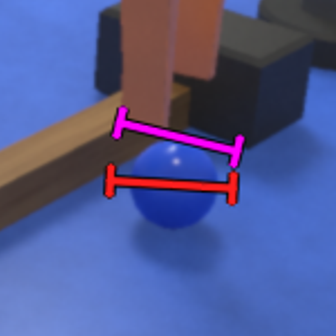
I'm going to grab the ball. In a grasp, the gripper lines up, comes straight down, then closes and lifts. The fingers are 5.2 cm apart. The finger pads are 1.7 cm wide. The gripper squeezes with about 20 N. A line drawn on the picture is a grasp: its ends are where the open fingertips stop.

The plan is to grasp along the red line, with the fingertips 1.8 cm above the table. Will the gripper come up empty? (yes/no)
no
